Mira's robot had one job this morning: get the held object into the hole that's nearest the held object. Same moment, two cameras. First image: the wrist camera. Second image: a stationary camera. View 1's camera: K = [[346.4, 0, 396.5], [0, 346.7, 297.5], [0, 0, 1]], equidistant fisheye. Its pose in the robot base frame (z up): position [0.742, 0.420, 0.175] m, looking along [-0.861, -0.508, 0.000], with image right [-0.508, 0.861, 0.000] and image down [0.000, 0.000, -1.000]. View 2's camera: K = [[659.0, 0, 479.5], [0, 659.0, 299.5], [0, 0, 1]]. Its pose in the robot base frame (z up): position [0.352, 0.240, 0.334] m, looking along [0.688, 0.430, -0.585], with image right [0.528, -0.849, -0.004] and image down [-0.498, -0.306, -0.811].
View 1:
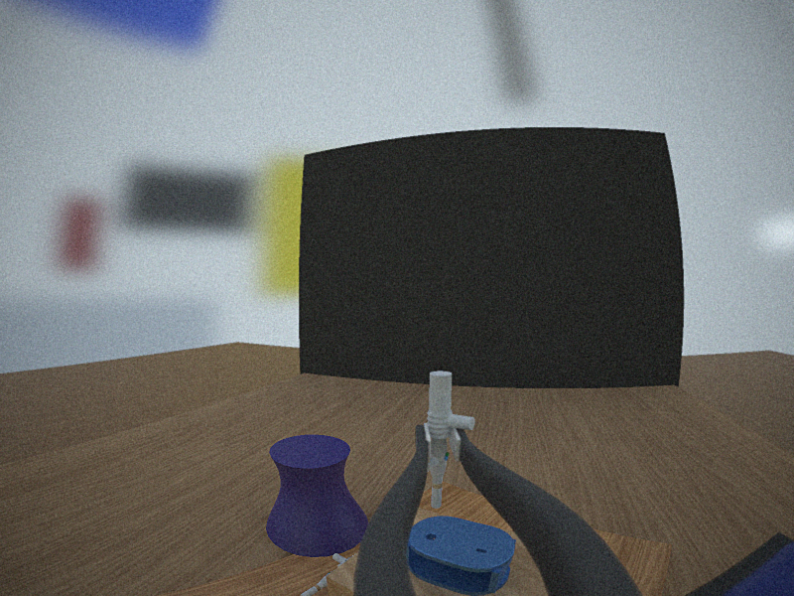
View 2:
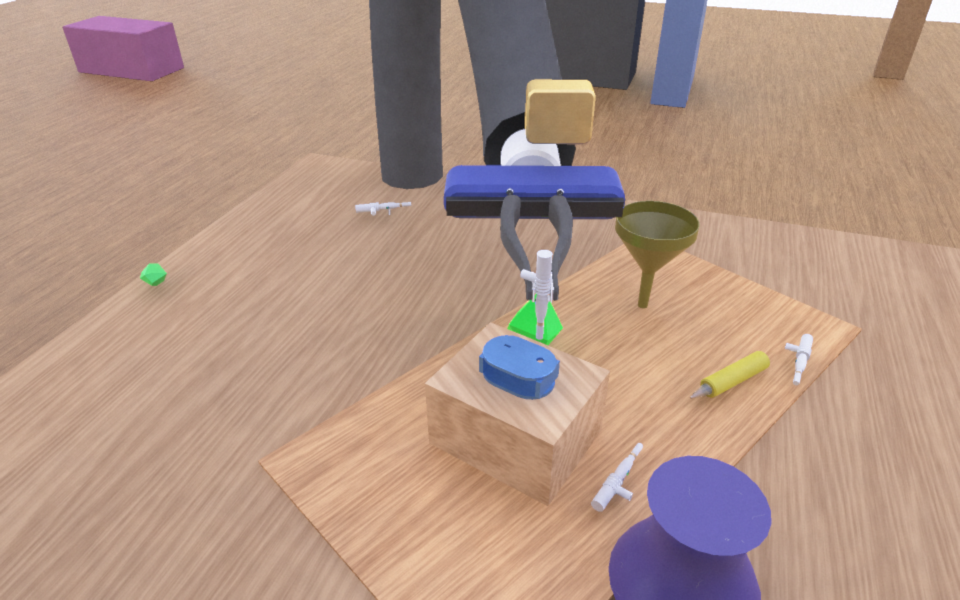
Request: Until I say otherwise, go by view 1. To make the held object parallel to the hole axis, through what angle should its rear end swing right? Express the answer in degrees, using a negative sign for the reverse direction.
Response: 0

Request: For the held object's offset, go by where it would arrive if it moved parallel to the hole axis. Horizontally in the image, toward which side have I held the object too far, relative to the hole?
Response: The right.

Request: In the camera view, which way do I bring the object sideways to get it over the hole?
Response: To the left

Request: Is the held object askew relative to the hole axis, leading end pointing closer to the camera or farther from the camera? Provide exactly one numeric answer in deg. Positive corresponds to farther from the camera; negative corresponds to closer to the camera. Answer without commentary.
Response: 0

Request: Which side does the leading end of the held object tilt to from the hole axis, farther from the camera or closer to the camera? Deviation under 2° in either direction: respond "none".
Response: none
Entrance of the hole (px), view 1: (431, 536)
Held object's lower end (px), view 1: (436, 505)
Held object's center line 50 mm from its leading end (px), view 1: (440, 393)
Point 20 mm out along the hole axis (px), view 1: (432, 500)
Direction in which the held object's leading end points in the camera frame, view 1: [0.00, 1.00, 0.00]
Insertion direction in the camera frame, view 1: [0.00, 1.00, 0.00]
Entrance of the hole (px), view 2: (540, 359)
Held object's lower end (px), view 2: (539, 337)
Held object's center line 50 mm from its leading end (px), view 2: (544, 266)
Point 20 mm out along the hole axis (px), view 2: (542, 333)
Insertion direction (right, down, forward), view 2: [0.00, 0.81, 0.58]
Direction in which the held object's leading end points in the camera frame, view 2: [0.00, 0.81, 0.58]
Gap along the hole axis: 17 mm
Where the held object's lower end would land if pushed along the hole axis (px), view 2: (538, 359)
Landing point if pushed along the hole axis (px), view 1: (434, 536)

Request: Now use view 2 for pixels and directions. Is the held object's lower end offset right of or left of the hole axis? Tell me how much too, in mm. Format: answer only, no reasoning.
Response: Left, 1 mm

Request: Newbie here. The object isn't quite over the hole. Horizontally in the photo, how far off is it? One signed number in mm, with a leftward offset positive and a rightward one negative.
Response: +1 mm
